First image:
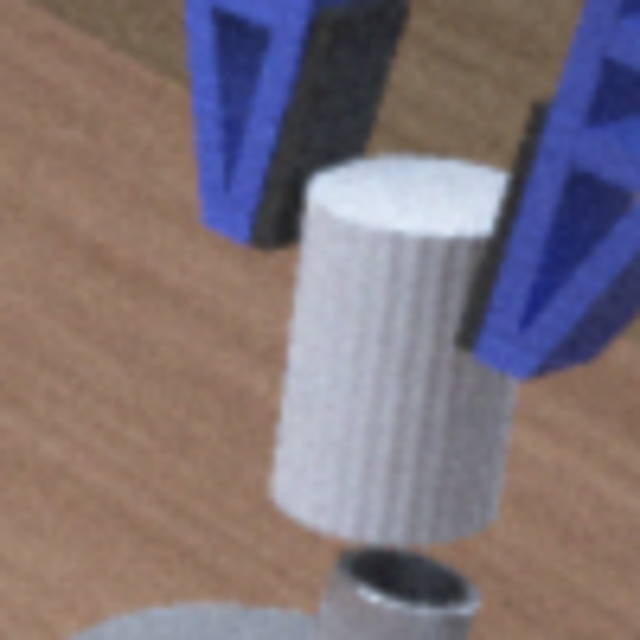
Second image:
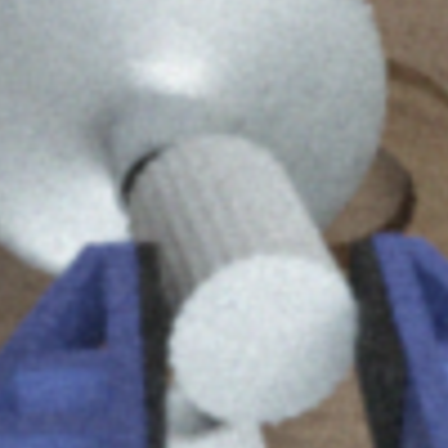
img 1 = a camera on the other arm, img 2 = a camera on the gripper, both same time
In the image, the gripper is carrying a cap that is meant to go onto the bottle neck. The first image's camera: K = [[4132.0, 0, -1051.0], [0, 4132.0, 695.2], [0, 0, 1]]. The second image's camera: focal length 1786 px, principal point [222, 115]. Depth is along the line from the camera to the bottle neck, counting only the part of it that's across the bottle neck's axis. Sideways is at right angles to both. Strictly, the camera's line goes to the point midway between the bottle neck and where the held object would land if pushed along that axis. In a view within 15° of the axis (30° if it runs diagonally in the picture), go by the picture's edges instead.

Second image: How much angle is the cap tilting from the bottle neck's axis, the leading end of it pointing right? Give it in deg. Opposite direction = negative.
-8
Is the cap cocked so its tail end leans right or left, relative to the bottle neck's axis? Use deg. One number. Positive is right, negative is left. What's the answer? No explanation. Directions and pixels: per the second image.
8
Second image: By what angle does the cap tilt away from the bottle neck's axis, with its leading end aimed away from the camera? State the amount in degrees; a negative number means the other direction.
5
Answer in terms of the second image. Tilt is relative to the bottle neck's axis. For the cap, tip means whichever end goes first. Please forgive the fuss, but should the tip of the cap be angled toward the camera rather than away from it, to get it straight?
Yes
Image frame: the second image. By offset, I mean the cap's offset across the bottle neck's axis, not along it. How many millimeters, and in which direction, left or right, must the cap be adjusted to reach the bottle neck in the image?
4 mm, left
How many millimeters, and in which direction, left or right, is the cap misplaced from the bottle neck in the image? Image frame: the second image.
4 mm, right
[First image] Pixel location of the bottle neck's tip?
[408, 577]
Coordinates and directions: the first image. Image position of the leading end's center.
[383, 500]
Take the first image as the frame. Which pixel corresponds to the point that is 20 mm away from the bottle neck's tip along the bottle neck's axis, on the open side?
[486, 347]
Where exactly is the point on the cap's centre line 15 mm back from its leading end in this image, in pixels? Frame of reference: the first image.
[408, 321]
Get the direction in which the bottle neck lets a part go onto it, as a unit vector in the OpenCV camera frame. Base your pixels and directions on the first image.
[-0.12, 0.86, 0.50]
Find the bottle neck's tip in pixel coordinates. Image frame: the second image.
[166, 188]
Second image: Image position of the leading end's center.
[209, 212]
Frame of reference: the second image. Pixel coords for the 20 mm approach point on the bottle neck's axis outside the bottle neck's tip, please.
[176, 302]
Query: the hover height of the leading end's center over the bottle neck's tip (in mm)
5
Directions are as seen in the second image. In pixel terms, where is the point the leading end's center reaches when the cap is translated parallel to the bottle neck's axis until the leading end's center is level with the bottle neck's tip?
[205, 186]
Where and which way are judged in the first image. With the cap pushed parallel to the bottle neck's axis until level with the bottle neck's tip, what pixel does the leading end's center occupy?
[365, 555]
